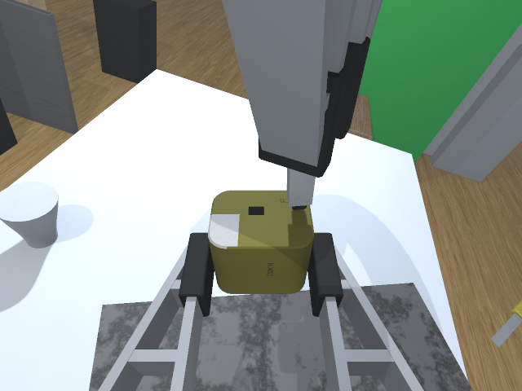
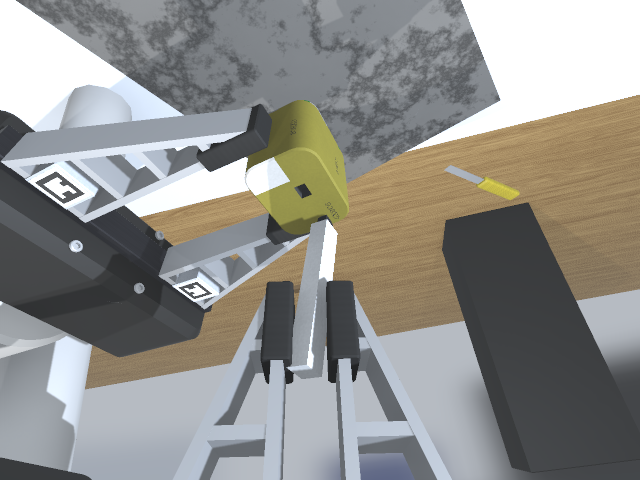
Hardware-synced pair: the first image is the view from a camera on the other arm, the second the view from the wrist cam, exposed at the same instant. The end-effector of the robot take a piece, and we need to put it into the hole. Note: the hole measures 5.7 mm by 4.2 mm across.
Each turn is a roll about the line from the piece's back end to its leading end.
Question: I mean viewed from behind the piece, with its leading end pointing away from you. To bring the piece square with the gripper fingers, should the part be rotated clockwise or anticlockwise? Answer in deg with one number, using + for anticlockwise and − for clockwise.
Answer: -30.5
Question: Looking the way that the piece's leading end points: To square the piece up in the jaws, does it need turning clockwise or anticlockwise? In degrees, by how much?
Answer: 30.5° clockwise
